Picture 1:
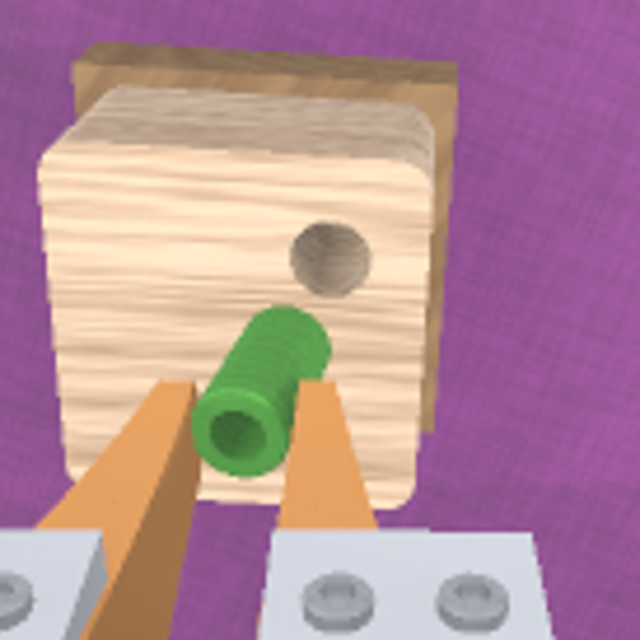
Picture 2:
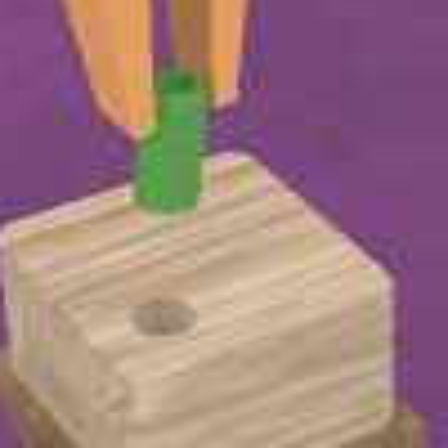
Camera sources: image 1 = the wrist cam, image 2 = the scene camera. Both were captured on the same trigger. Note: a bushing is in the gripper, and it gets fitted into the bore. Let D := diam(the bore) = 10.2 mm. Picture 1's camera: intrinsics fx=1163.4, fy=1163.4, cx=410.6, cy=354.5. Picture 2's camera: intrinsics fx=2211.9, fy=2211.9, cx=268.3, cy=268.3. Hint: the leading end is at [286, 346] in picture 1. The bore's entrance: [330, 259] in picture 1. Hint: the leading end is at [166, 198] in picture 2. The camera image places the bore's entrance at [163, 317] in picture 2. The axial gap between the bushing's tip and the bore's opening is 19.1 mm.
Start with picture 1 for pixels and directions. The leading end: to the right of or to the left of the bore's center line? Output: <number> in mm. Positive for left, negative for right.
2.5
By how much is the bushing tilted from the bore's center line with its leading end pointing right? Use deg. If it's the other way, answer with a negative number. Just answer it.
7.0
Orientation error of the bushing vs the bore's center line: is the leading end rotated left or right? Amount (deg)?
7.0 degrees right
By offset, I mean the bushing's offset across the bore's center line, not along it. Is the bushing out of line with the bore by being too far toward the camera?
No
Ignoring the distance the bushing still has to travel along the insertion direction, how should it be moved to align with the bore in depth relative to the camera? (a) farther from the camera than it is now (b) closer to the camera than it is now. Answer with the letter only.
b
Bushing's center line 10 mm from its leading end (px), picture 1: [263, 390]
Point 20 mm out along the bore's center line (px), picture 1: [314, 330]
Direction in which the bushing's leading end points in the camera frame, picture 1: [0.15, -0.45, 0.88]
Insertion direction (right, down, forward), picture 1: [0.02, -0.45, 0.89]
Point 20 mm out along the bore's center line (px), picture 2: [156, 207]
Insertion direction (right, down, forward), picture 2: [0.02, 0.83, 0.56]
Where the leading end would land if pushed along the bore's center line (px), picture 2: [172, 302]
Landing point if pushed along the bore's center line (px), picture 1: [305, 277]
